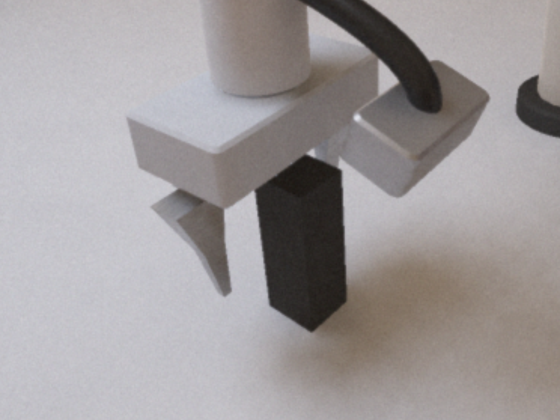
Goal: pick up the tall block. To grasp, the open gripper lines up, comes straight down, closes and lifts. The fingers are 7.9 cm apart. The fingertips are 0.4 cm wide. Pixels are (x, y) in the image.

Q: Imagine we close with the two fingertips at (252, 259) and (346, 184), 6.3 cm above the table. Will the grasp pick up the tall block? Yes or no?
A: Yes
